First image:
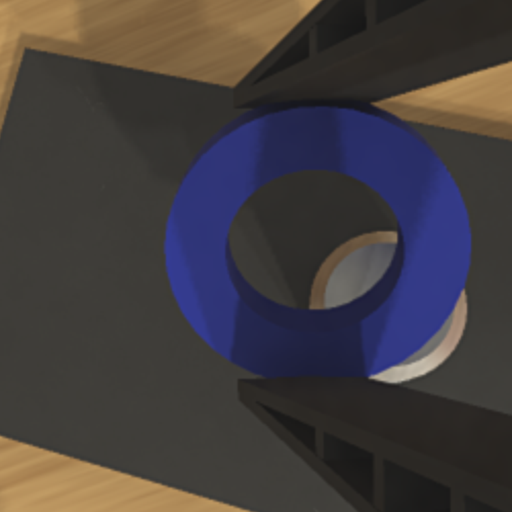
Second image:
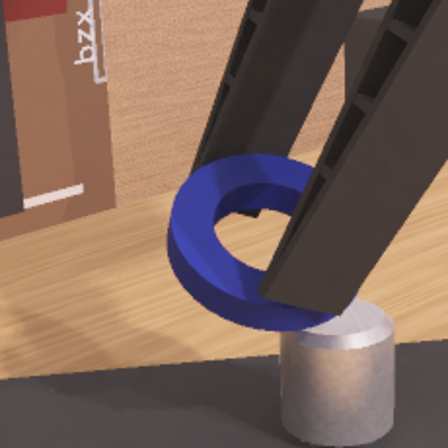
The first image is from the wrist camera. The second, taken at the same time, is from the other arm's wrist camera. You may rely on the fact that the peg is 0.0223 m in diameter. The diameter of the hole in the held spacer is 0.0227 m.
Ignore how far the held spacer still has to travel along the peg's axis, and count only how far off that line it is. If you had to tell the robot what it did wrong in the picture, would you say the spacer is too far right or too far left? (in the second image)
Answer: I'd say it's too far left.
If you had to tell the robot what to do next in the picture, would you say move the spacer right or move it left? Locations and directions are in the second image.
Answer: I'd say move it right.
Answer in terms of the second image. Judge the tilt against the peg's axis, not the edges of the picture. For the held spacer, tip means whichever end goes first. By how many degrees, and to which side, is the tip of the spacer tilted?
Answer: 12.4° to the left
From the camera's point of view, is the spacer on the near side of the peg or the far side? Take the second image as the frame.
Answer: The far side.
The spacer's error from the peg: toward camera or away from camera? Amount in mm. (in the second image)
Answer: Away from camera, 3.1 mm.
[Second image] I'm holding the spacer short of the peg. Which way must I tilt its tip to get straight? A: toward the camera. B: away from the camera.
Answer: A
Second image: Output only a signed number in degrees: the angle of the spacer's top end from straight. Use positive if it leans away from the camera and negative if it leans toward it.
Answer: -27.8
